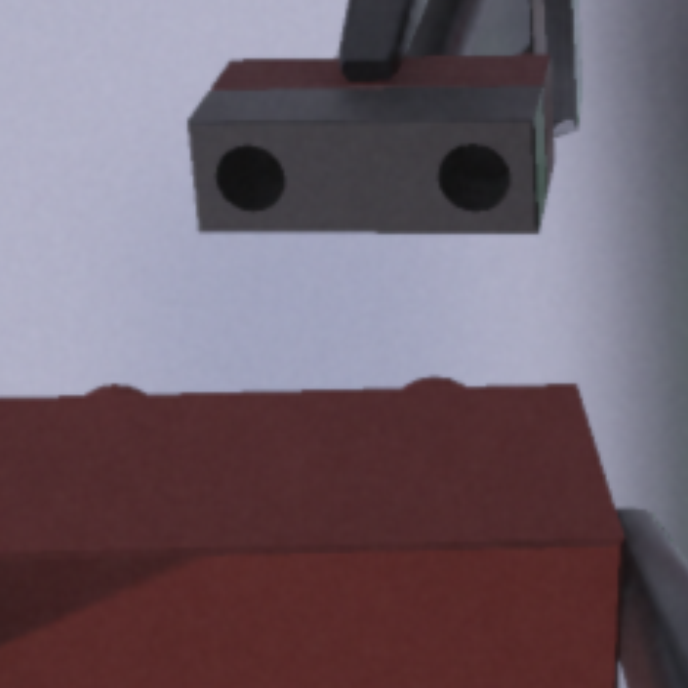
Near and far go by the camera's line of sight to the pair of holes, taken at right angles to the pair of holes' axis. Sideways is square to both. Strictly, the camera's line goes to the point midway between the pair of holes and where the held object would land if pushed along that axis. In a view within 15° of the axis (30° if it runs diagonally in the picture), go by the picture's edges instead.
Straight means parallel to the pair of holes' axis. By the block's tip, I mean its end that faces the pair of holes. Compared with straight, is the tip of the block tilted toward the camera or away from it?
The tip is tilted 5° away from the camera.
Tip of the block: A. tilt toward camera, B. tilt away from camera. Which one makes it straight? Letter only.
A
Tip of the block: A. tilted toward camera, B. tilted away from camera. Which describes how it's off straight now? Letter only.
B
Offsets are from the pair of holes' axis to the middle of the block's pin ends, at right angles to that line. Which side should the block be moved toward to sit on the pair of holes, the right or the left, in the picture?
left
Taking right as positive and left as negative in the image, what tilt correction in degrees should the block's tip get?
11°
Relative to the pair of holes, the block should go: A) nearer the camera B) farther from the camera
B
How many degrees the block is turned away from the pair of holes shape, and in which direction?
3° clockwise
